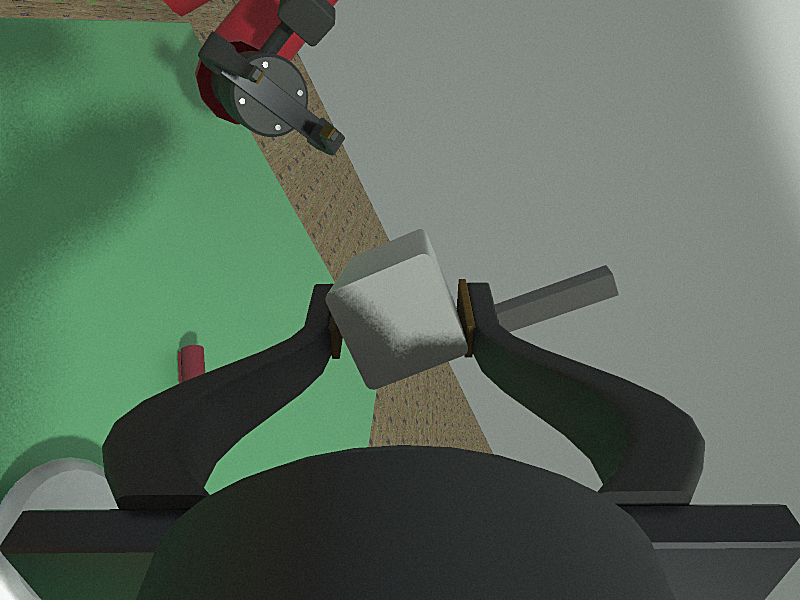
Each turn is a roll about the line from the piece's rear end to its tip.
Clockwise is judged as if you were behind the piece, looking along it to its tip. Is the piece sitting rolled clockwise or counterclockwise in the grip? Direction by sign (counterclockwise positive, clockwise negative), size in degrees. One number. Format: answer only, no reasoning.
22.6
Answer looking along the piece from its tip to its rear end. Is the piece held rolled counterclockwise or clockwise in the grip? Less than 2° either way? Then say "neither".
clockwise
